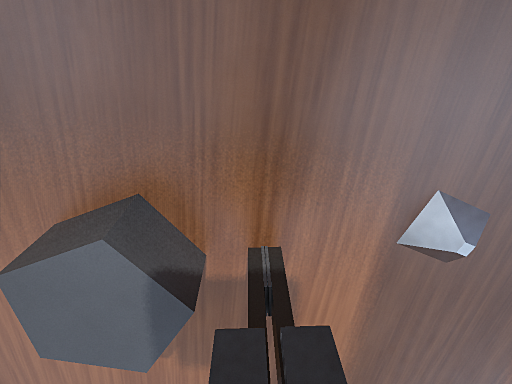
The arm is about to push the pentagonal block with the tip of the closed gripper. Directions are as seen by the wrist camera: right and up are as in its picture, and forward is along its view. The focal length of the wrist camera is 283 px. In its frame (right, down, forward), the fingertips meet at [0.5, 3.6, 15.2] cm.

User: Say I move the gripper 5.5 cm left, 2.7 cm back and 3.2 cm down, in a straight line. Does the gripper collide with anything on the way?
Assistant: Yes

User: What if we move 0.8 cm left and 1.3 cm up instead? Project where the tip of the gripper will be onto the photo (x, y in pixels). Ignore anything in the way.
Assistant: [250, 234]
